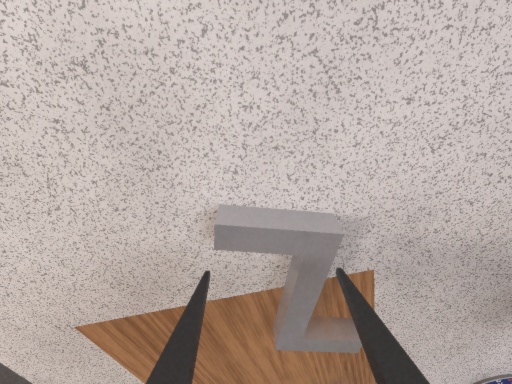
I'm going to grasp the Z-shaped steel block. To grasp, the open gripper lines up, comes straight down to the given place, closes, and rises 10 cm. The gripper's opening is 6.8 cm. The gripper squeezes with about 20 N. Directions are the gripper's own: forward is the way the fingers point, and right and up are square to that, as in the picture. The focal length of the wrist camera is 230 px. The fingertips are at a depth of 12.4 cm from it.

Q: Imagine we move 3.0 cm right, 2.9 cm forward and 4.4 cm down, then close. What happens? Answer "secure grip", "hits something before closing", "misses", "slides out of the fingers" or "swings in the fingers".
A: secure grip

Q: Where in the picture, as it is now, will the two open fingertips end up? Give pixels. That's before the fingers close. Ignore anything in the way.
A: (263, 280) and (353, 278)

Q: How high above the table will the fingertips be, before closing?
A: 0.4 cm

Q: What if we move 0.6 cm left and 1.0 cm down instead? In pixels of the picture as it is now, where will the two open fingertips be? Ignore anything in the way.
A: (201, 284) and (322, 281)
